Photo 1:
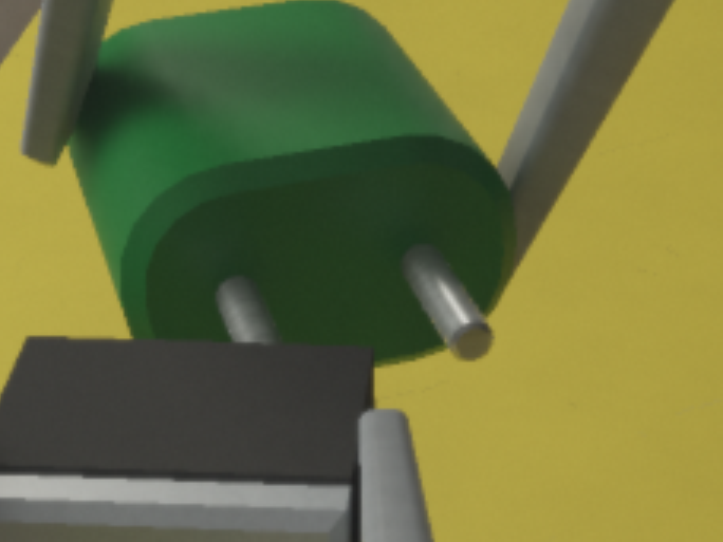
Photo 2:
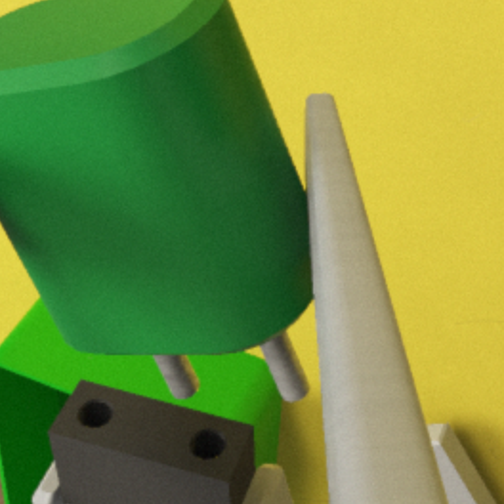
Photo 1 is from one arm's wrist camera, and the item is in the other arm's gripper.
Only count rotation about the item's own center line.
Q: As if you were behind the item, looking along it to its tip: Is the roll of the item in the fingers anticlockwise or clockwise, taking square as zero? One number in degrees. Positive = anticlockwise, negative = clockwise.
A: -24

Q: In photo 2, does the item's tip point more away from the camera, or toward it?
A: away
